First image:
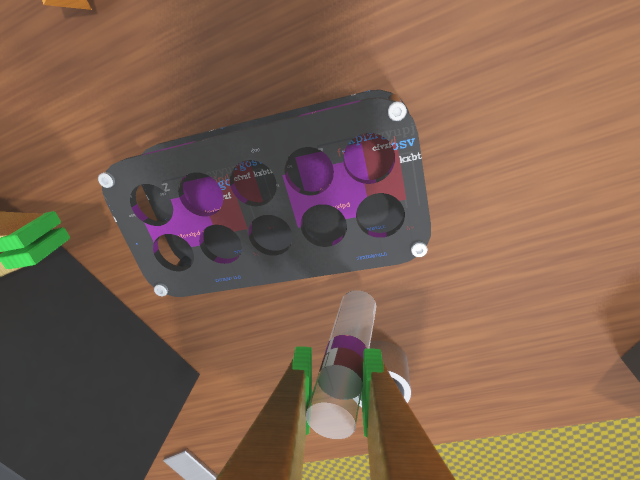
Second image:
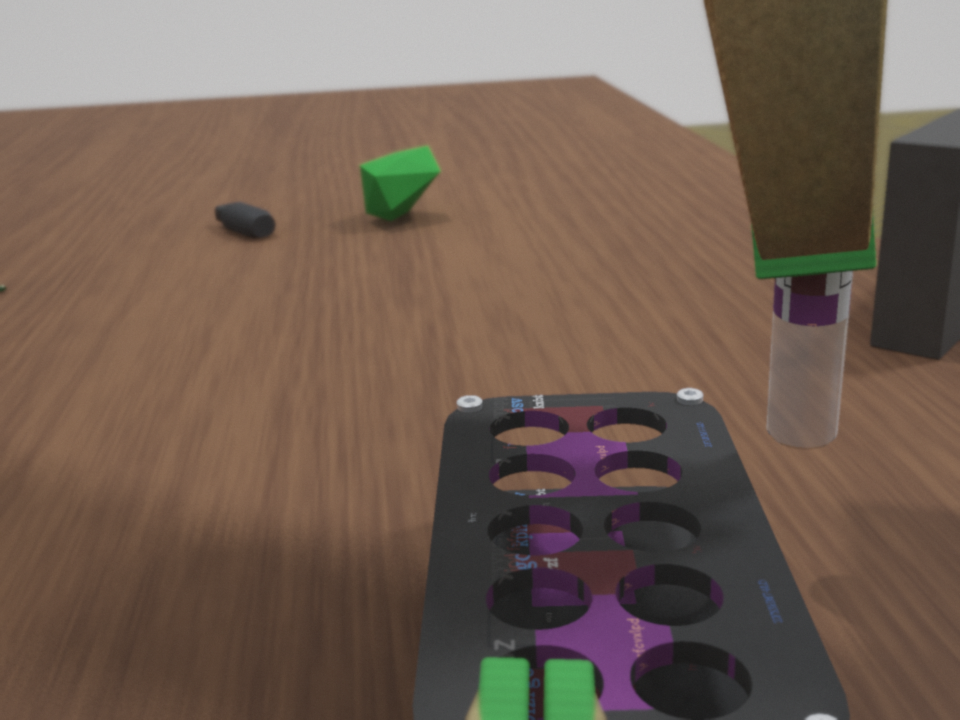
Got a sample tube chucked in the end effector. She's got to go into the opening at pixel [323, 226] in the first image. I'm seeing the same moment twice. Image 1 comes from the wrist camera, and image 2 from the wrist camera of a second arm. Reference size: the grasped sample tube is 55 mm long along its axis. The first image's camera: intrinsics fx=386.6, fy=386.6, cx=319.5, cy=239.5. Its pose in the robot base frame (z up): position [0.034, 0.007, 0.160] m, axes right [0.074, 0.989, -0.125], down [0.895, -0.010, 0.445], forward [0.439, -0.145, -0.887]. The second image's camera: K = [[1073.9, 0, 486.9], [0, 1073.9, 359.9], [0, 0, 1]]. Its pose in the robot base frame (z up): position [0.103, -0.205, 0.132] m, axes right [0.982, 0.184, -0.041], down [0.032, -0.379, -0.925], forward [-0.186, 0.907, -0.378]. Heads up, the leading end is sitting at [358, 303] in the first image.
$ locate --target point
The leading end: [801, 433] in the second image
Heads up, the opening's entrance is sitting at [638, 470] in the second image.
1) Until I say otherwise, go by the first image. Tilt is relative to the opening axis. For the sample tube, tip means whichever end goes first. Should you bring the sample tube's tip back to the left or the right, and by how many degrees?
The left, 6°

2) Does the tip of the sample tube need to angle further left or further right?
Further left

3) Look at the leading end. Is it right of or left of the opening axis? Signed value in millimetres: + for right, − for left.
17.8

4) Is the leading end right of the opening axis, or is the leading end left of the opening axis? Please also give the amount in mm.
17.8 mm right

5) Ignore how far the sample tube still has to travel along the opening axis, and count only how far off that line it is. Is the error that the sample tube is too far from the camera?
Yes

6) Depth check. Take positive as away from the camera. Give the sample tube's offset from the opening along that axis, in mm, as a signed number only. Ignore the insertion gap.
+29.6
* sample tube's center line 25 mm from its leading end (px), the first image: [348, 346]
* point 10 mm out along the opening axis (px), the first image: [320, 237]
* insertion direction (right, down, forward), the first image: [0.13, -0.45, 0.89]
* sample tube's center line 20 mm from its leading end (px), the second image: [807, 345]
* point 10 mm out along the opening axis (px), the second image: [638, 425]
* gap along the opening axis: 3.8 mm
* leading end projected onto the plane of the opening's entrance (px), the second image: [800, 449]
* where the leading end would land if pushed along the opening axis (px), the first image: [359, 298]
